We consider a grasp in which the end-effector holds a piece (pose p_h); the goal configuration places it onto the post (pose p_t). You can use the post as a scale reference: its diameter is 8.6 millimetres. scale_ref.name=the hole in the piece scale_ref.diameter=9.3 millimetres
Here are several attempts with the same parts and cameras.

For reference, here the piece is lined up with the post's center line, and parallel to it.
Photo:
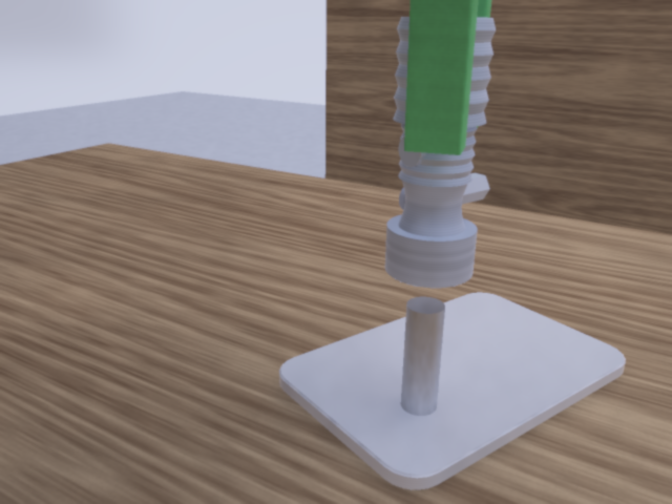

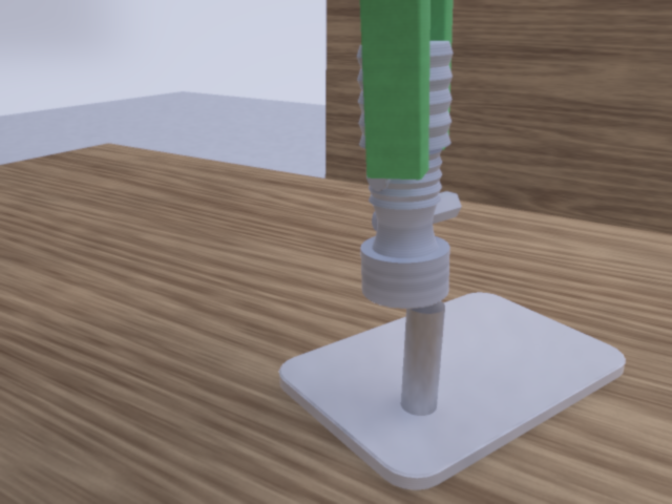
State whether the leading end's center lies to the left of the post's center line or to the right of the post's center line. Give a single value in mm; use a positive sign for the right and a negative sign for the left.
-4.8
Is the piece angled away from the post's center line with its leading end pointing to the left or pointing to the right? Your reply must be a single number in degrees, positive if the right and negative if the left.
3
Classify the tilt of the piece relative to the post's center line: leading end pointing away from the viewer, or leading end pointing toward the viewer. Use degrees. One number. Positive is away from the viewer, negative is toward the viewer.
0
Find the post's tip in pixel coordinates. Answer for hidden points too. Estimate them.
[425, 305]
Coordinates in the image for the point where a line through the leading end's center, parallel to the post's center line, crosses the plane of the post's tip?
[404, 305]
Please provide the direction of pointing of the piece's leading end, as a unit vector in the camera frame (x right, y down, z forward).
[0.04, 0.94, 0.35]

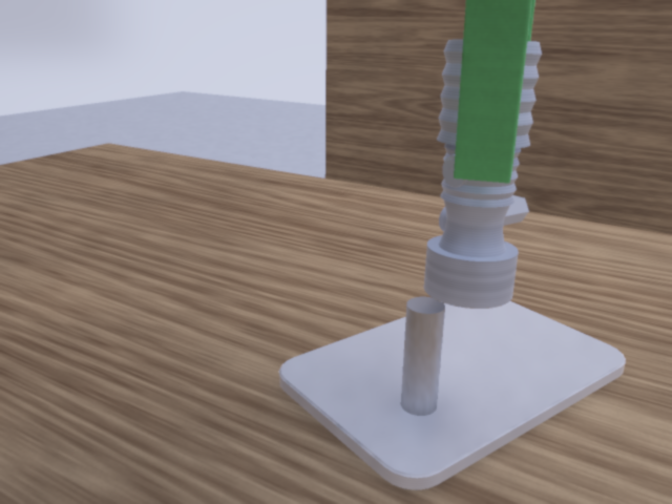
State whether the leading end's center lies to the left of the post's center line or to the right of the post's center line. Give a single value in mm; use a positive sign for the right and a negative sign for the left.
8.8
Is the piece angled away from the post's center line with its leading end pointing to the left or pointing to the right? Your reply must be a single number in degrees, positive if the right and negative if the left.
0
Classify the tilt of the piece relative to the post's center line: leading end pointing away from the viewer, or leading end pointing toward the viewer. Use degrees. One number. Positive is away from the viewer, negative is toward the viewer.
-3
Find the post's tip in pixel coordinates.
[425, 305]
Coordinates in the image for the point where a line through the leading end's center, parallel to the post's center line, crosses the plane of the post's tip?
[465, 309]
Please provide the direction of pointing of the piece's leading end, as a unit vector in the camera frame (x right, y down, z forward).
[-0.03, 0.95, 0.31]

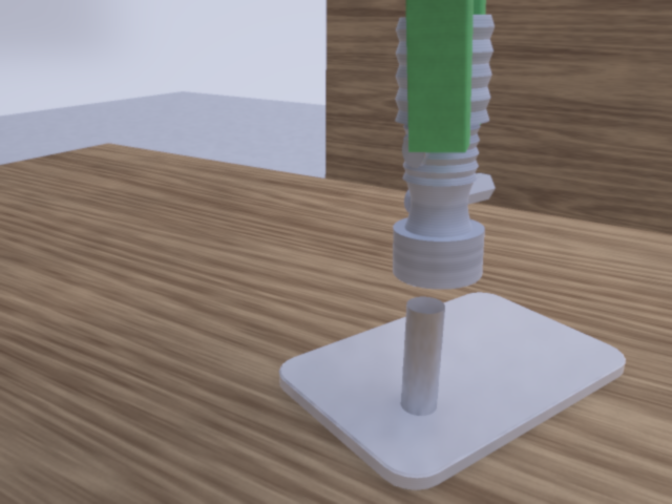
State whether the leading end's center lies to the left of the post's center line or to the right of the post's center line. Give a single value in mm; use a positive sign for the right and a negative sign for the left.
1.9
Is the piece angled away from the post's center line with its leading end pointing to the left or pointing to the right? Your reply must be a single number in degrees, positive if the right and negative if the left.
2
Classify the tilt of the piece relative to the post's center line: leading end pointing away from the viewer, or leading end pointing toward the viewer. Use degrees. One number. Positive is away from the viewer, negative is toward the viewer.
-2
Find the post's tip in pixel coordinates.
[425, 305]
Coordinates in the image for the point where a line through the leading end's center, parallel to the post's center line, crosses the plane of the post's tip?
[434, 308]
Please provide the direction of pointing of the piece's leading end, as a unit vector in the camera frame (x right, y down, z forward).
[0.03, 0.94, 0.33]

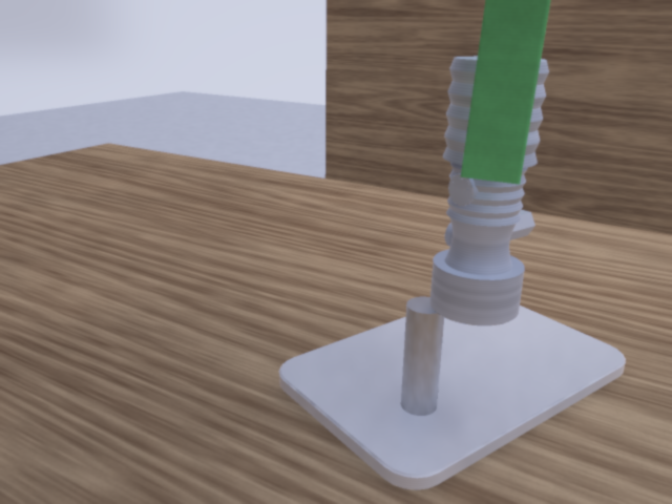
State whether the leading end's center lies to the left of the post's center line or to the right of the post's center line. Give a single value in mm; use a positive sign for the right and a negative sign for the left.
10.4
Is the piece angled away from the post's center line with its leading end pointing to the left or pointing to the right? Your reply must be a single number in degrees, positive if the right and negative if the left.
0
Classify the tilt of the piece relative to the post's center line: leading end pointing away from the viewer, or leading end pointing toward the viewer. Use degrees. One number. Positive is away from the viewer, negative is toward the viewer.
-1
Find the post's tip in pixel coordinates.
[425, 305]
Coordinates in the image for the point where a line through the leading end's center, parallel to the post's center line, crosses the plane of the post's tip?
[473, 311]
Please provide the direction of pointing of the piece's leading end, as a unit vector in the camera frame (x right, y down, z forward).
[-0.02, 0.94, 0.35]

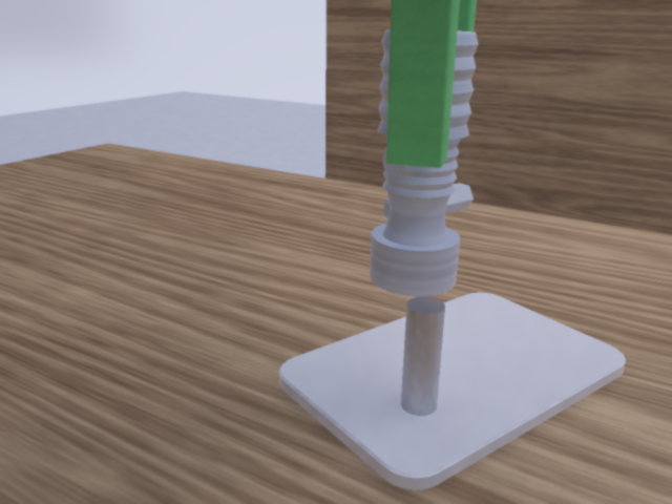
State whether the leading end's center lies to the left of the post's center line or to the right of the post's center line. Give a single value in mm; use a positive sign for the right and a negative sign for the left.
-3.4
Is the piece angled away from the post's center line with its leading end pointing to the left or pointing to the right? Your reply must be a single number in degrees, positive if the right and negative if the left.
-1
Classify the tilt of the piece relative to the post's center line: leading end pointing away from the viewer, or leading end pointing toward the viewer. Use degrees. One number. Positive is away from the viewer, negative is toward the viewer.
0
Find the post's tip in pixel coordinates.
[425, 305]
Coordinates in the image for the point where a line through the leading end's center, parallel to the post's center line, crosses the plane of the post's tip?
[410, 302]
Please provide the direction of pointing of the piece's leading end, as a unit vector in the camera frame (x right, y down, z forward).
[-0.02, 0.93, 0.36]

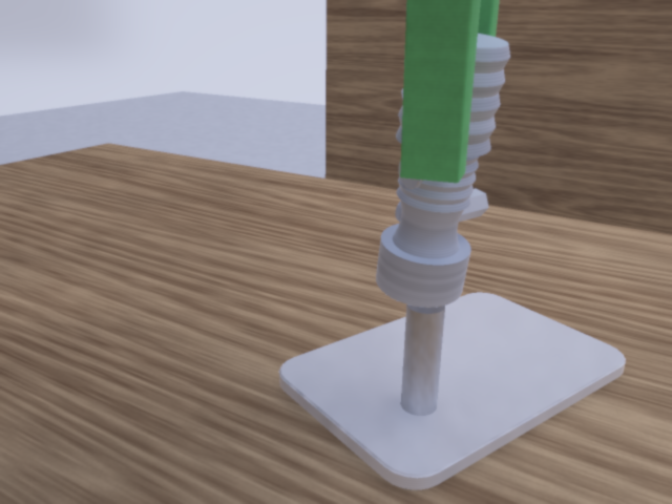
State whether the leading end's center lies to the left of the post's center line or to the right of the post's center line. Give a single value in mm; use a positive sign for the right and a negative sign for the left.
-1.9
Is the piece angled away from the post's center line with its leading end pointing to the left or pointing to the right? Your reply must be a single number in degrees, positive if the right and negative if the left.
-5
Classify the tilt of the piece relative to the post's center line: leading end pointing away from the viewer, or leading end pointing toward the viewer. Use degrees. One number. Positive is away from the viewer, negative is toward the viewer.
7
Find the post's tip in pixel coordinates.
[425, 305]
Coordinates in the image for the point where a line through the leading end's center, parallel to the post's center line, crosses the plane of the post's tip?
[417, 306]
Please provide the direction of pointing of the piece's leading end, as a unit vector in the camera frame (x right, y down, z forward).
[-0.08, 0.87, 0.48]

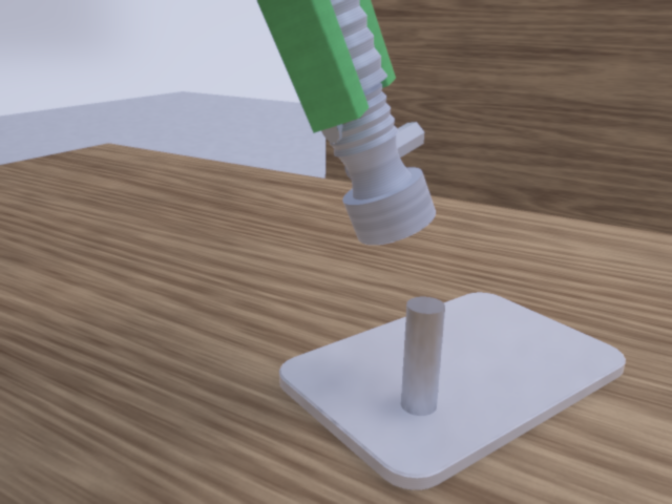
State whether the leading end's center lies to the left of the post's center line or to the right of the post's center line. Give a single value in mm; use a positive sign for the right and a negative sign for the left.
-7.7
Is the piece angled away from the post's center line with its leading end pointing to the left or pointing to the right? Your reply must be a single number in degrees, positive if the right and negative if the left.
22
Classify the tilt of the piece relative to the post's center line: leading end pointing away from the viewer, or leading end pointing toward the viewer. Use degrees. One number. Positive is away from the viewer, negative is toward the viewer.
4
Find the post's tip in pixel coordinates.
[425, 305]
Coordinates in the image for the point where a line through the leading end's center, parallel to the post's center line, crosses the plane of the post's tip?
[393, 283]
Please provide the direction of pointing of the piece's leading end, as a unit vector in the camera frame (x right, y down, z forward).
[0.36, 0.86, 0.35]
